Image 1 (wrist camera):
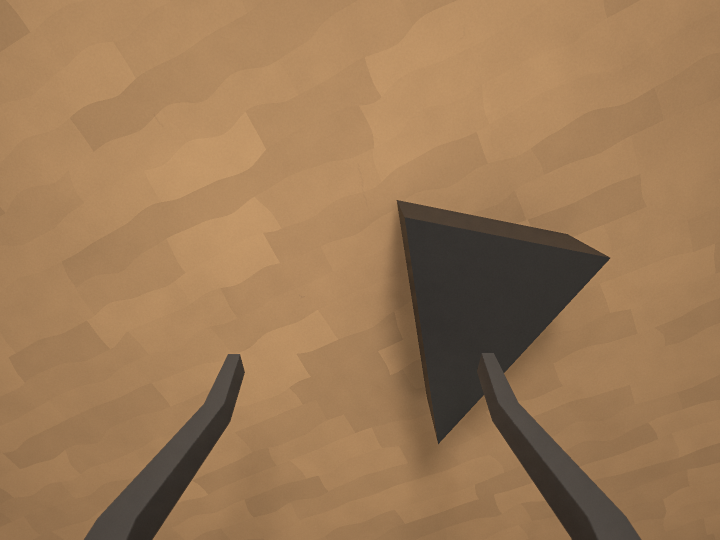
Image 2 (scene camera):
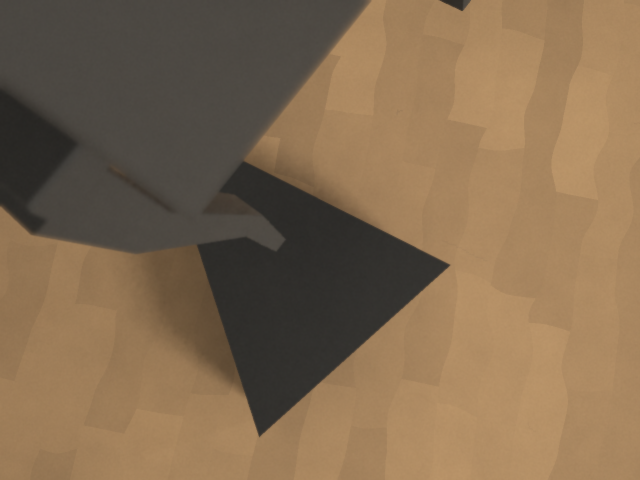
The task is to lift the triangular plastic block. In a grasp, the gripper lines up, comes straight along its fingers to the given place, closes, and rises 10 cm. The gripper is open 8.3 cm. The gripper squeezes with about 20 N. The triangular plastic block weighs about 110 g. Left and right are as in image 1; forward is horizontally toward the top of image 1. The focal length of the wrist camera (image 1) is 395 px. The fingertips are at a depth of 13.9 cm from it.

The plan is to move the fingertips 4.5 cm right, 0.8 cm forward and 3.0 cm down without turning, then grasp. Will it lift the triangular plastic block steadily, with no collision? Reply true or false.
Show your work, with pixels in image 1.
Open fingertips: (369, 306) and (569, 305)
Their height above the table: 2.1 cm
Way in: clear.
The fingers overlap it by 1.3 cm from their tips.
Width at the pads: 5.5 cm
Once gripped, the pads press on it about 20° from head-on.
Weight: about 110 g
Center of mass: (471, 299)
The pads can hold that.
Answer: true
